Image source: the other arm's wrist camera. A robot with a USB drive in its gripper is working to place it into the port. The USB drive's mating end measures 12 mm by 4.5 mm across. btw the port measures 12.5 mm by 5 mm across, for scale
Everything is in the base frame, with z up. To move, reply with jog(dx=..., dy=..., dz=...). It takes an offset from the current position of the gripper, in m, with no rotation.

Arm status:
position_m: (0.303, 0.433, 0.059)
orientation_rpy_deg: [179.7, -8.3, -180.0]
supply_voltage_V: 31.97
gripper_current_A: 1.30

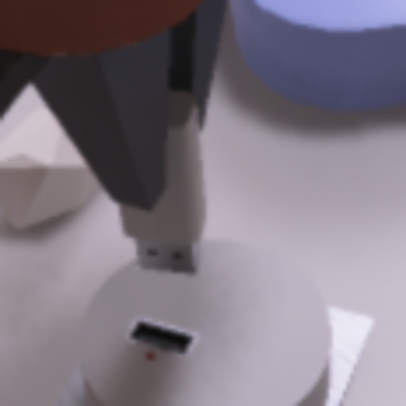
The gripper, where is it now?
(0.303, 0.433, 0.059)
